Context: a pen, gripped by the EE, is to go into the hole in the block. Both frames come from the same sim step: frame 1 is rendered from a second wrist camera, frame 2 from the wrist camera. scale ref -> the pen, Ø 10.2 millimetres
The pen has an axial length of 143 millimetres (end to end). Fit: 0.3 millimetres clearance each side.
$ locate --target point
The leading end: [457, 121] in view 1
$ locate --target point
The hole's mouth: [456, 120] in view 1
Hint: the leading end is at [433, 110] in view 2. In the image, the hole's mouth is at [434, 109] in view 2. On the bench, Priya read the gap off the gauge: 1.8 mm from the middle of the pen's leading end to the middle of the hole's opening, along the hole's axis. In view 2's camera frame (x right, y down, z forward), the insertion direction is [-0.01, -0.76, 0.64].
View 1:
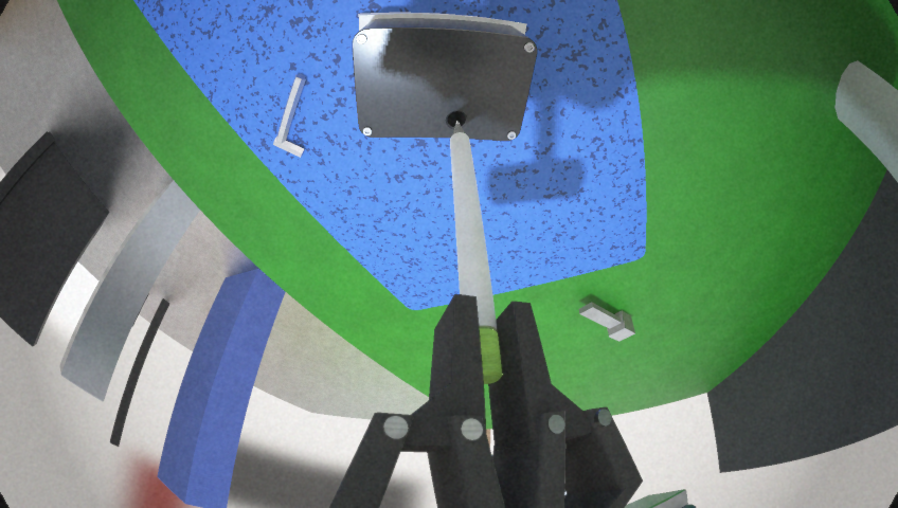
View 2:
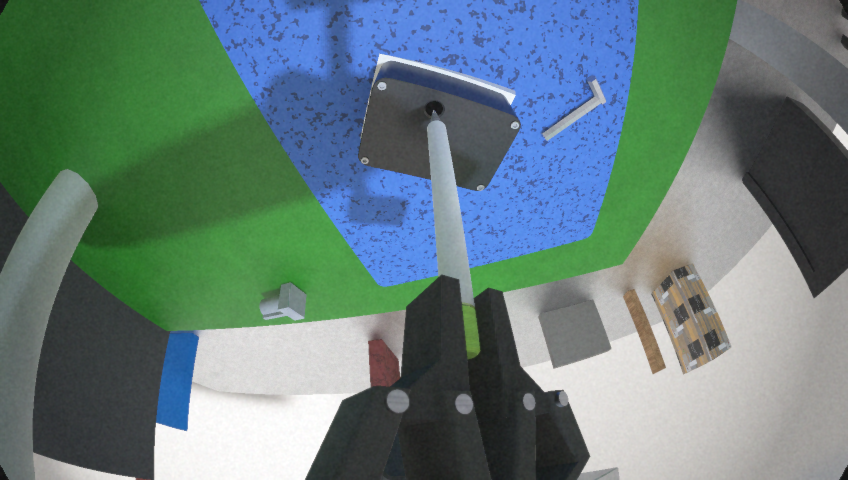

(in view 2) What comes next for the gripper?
It's lined up and straight, so guide it straight in.

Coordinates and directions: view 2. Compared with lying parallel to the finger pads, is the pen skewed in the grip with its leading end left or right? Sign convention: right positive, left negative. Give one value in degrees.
0
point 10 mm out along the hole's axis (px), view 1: [458, 128]
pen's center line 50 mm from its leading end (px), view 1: [463, 170]
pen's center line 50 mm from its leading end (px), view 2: [440, 155]
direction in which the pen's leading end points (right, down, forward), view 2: [-0.03, -0.77, 0.64]
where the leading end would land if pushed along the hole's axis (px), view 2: [433, 109]
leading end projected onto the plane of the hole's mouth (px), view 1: [457, 120]
